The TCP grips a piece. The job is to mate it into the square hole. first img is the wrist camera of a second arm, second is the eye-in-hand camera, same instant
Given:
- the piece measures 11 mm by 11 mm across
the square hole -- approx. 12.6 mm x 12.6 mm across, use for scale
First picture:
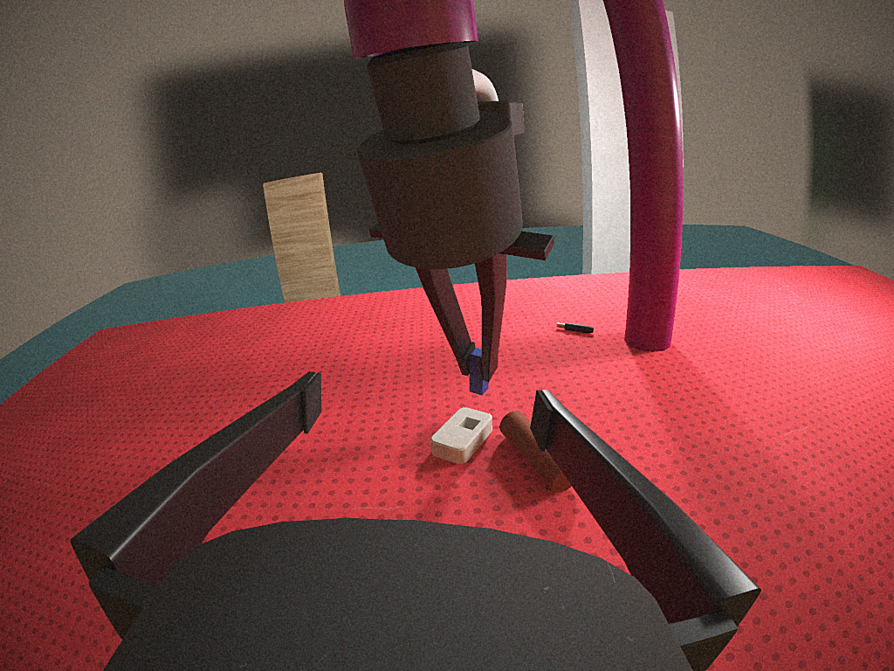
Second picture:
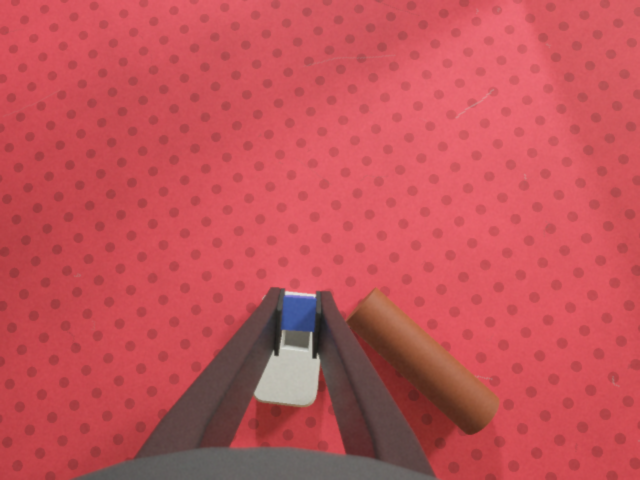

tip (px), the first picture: (478, 390)
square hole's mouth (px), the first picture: (469, 423)
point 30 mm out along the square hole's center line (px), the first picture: (467, 390)
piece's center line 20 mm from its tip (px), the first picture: (479, 367)
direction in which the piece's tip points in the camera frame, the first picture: [0.01, 0.90, 0.44]
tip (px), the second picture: (299, 308)
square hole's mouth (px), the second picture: (296, 335)
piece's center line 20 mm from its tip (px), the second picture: (299, 311)
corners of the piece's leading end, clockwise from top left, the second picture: (287, 294), (313, 296), (311, 323), (284, 321)
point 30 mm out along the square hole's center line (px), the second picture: (288, 344)
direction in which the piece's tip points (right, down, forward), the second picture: [-0.04, 0.10, 0.99]
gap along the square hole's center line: 23 mm
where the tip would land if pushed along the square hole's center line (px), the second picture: (303, 306)
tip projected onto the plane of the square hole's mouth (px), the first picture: (480, 414)
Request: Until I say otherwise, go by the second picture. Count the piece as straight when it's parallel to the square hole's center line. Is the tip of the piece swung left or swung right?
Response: It's swung left.
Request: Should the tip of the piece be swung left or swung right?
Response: It should be swung right.
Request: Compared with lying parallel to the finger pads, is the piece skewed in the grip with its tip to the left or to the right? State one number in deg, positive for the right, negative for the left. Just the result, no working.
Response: 0
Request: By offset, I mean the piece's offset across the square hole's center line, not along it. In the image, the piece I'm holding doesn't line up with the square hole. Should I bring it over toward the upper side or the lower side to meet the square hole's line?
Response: lower
